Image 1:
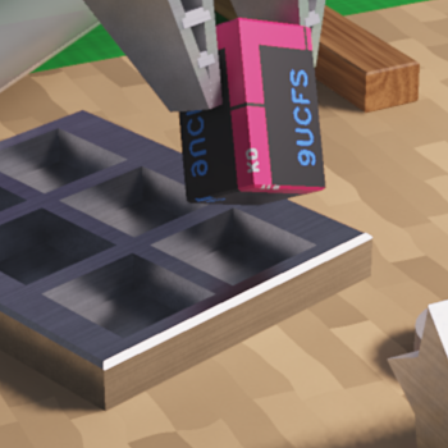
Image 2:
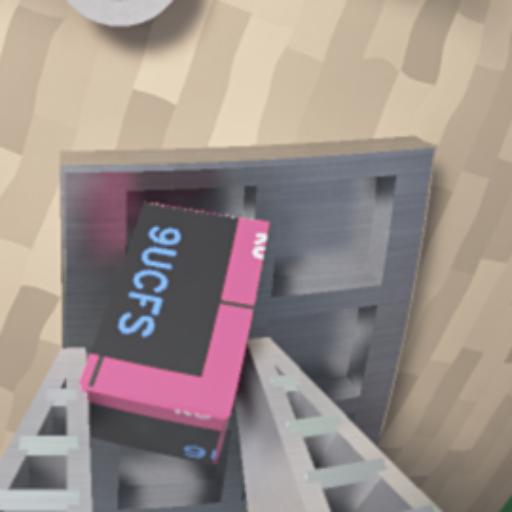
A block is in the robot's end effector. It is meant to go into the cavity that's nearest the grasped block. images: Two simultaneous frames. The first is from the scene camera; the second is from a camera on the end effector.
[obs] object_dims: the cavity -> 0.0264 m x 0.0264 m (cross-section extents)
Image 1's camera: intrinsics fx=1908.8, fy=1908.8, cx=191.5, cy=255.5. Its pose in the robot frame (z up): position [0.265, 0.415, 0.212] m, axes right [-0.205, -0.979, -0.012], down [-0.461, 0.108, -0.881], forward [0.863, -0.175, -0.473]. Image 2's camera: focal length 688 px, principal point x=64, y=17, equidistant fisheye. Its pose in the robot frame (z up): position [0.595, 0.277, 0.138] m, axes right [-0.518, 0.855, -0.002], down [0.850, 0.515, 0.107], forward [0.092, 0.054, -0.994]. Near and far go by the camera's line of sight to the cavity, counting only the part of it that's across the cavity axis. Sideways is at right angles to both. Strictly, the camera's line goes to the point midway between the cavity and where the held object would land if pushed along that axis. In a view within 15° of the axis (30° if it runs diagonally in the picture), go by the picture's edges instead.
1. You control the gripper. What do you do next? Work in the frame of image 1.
Tilt the block's back end 5.4 deg right and 34.4 deg towards the camera, pivoting on its tip. Move the block 5 mm left and 5 mm away from the camera. Then guide it straight in.
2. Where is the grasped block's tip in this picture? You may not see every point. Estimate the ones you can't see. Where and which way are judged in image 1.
x=256, y=197
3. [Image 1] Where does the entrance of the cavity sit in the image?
x=233, y=245
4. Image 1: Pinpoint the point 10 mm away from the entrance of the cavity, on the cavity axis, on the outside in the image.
x=233, y=205
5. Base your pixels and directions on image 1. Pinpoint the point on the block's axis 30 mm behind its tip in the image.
x=243, y=62
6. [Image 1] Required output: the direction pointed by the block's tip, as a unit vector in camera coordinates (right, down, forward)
[0.09, 0.99, -0.11]
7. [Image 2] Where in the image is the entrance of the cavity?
x=190, y=248
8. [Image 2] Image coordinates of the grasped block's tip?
x=203, y=247
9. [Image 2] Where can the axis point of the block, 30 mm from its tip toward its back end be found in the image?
x=163, y=393
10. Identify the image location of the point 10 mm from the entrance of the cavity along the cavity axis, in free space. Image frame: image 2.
x=198, y=270
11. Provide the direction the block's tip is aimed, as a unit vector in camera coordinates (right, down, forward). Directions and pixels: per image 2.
[0.33, -0.55, 0.77]
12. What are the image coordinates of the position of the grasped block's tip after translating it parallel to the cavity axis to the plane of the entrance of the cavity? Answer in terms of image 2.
x=190, y=217
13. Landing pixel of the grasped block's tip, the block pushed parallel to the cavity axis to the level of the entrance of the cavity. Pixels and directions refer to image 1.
x=256, y=254
